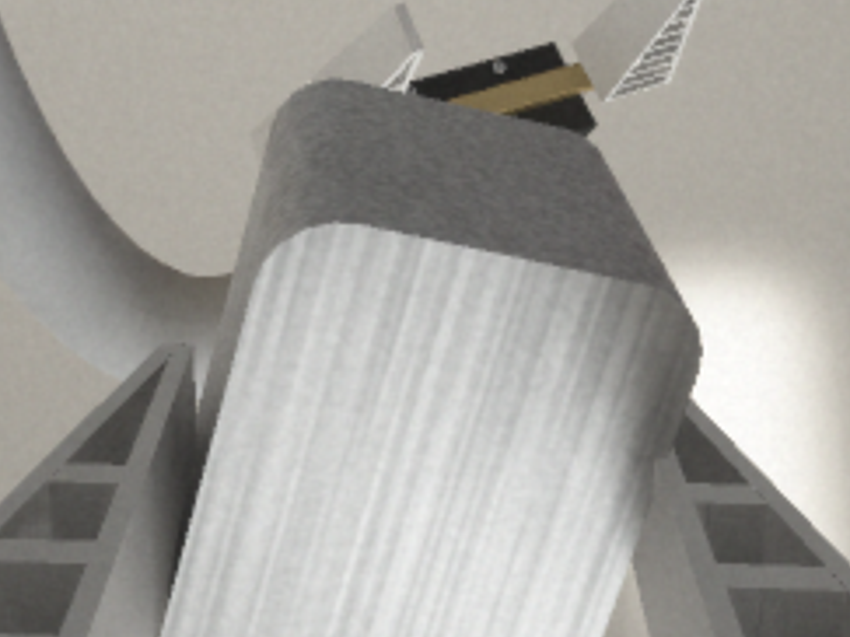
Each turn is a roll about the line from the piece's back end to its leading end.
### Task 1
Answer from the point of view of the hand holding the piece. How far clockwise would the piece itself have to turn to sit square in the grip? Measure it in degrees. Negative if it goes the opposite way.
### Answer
-15

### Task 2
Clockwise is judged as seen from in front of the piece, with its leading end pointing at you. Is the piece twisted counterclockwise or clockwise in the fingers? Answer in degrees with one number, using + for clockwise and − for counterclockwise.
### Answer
-15
